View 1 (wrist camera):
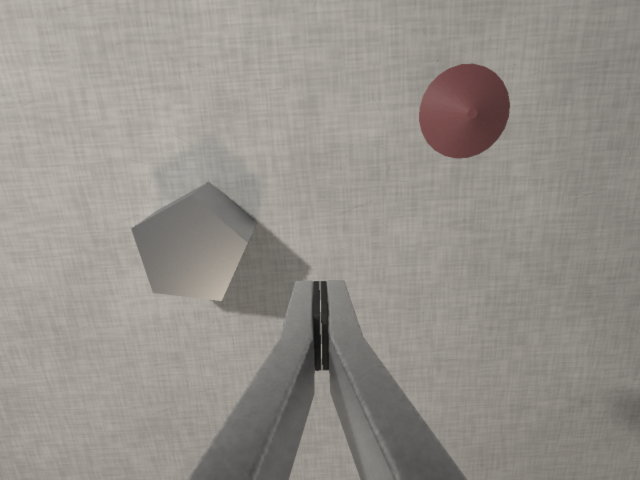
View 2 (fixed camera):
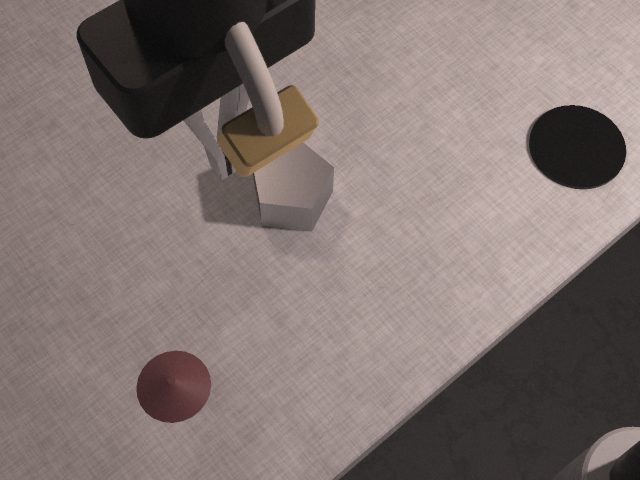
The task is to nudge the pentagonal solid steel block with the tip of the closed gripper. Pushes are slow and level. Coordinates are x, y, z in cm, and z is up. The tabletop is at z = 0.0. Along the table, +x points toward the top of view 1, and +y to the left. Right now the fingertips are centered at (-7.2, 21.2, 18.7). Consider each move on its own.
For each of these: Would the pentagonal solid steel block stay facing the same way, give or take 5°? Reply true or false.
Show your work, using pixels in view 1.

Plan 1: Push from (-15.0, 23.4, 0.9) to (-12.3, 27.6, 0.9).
Center of mass: (198, 242)
Path: (288, 287) to (226, 251)
Looking along the push, its line passes 0.1 cm left of the center of mass.
That leaves almost no lever to turn it.
Answer: true

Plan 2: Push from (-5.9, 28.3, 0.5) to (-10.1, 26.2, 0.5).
Center of mass: (198, 242)
Path: (210, 159) to (246, 220)
Looking along the push, its line passes 3.1 cm left of the center of mass.
Pushing on the left turns it clockwise.
Answer: false

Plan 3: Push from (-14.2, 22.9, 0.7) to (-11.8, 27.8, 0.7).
Center of mass: (198, 242)
Path: (295, 275) to (223, 244)
The line of the push goes through the center of mass.
That leaves almost no lever to turn it.
Answer: true
